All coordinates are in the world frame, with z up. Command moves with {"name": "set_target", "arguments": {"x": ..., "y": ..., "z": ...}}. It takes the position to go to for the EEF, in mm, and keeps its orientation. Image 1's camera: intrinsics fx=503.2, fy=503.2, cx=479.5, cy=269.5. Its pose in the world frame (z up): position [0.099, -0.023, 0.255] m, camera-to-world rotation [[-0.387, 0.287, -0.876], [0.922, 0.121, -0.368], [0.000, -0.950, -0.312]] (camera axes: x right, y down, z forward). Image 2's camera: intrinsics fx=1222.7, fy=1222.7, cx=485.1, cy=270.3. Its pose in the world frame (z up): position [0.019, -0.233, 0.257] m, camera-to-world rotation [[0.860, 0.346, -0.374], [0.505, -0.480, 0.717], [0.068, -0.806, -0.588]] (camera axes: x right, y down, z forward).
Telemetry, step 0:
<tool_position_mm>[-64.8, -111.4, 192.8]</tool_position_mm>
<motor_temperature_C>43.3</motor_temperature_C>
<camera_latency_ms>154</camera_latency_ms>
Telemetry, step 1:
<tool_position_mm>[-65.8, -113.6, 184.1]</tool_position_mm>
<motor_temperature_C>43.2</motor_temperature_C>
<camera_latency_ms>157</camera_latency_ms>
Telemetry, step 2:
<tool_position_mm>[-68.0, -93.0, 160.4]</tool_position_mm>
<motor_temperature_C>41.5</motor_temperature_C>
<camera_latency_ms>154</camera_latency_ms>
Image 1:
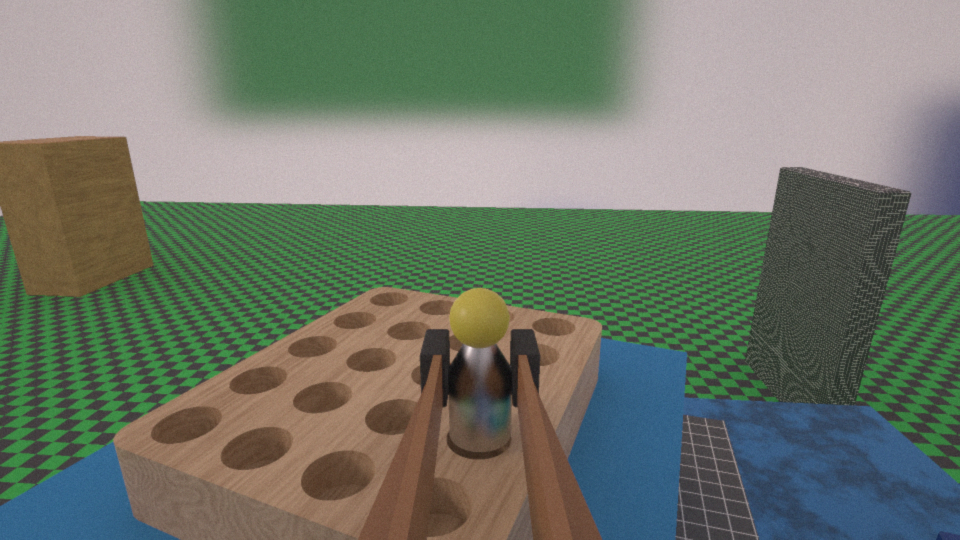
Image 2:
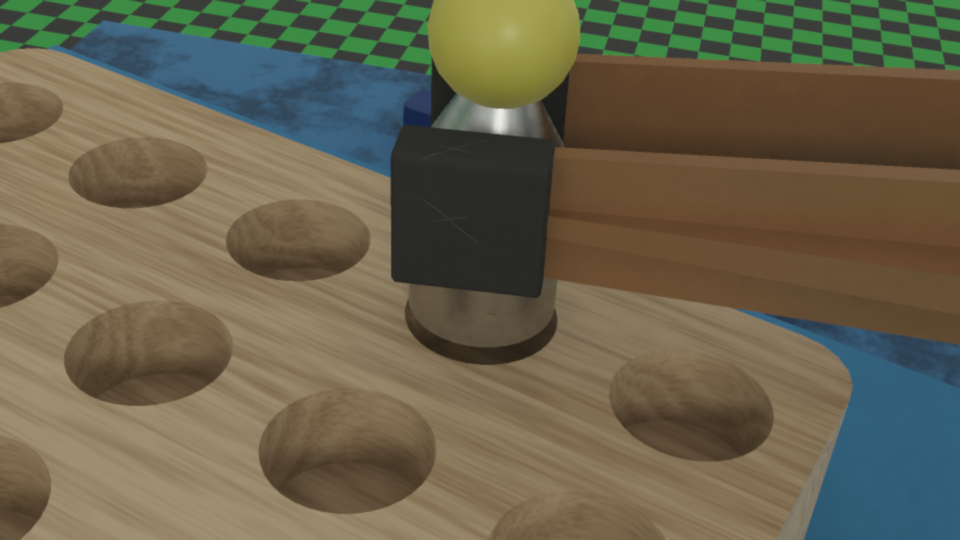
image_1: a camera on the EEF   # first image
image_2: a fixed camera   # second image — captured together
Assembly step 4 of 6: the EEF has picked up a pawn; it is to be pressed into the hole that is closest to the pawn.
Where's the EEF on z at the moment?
160.4 mm
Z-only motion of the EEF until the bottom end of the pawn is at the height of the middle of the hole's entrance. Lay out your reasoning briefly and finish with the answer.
Now at [-68.0, -93.0, 160.4]
Move by [0.0, 0.0, -2.2]
x: -68.0 + 0.0 = -68.0
y: -93.0 + 0.0 = -93.0
z: 160.4 - 2.2 = 158.2
Final answer: {"name": "set_target", "arguments": {"x": -68.0, "y": -93.0, "z": 158.2}}
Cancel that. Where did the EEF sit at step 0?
[-64.8, -111.4, 192.8]
